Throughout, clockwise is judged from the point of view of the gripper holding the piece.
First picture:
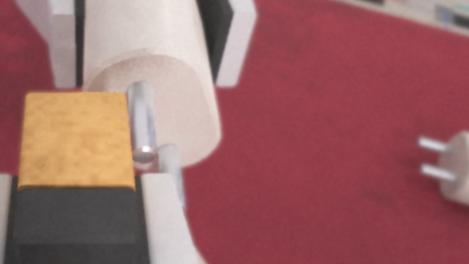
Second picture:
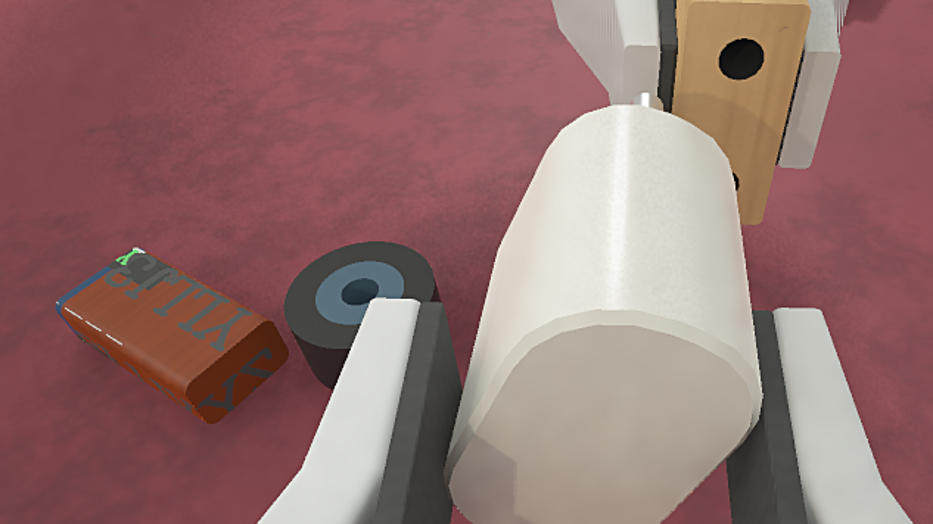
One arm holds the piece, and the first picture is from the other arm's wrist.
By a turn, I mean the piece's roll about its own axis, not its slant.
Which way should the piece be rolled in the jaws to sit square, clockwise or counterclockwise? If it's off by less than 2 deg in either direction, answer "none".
counterclockwise
